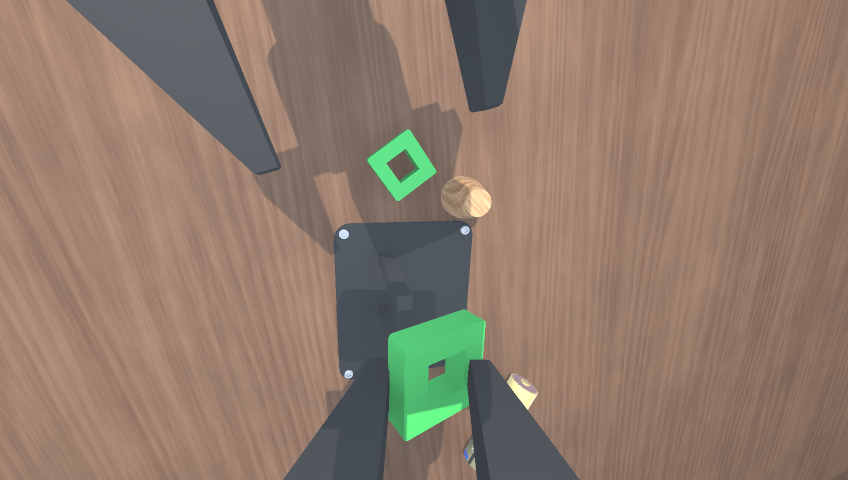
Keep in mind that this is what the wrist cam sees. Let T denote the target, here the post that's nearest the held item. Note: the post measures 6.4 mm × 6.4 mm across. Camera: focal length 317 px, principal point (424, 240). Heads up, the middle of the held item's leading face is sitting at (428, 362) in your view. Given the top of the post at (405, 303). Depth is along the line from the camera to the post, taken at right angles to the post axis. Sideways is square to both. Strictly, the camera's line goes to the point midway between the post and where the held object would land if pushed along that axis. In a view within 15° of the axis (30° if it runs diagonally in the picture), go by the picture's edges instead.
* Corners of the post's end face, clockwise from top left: (397, 296), (412, 295), (412, 309), (397, 311)
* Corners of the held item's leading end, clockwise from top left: (387, 333), (465, 307), (461, 384), (387, 421)
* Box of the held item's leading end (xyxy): [387, 307, 465, 421]
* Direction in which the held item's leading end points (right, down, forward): [-0.58, -0.22, 0.78]
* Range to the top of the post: 13.3 cm
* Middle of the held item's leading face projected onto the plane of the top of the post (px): (401, 300)
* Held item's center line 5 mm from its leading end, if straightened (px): (433, 373)
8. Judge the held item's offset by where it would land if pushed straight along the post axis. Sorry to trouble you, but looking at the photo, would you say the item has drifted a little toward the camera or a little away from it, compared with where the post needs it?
toward
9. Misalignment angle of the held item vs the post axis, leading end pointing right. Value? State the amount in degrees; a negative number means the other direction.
-18.9
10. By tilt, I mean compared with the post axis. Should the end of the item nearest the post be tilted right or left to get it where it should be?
right
